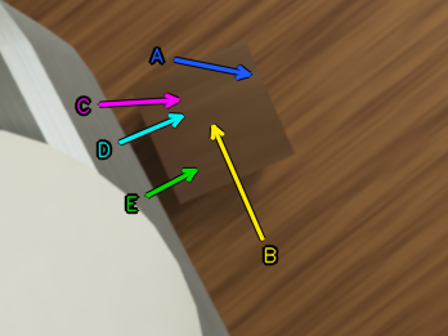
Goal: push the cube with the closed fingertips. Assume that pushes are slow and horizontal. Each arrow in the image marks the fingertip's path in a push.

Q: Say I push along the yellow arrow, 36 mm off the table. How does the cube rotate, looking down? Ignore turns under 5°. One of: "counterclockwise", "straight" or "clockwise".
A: straight
